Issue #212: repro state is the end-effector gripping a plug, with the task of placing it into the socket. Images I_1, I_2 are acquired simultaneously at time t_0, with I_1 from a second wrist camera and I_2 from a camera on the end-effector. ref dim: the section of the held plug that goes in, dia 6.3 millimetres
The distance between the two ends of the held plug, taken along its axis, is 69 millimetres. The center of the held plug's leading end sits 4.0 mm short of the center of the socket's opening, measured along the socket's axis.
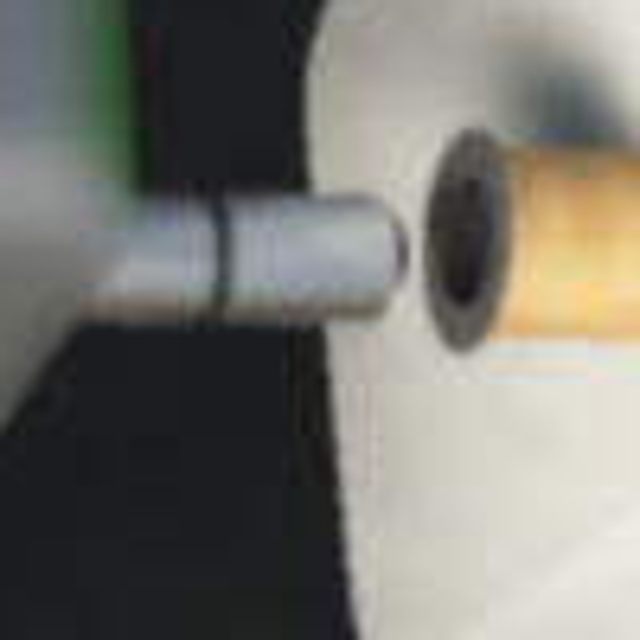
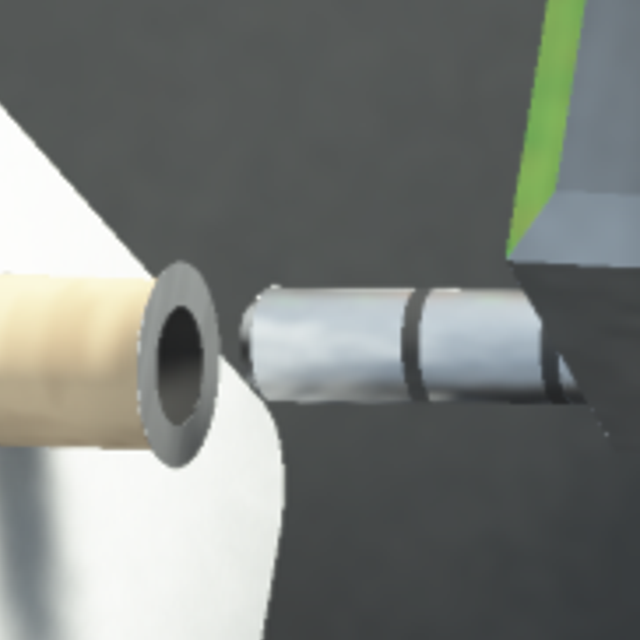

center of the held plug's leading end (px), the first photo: (391, 260)
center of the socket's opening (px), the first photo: (466, 241)
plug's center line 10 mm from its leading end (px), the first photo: (193, 258)
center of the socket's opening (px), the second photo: (179, 365)
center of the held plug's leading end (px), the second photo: (254, 344)
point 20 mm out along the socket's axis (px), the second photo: (542, 379)
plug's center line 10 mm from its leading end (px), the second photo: (436, 345)
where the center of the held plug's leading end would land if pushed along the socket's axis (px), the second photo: (181, 341)
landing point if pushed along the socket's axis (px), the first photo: (471, 263)
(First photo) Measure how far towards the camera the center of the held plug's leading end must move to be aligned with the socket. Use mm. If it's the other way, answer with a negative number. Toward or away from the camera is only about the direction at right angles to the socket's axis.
-0.8
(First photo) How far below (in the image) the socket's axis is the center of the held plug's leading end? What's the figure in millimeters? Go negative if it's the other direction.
1.1
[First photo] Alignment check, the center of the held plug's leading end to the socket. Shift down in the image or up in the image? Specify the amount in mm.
up, 1.1 mm
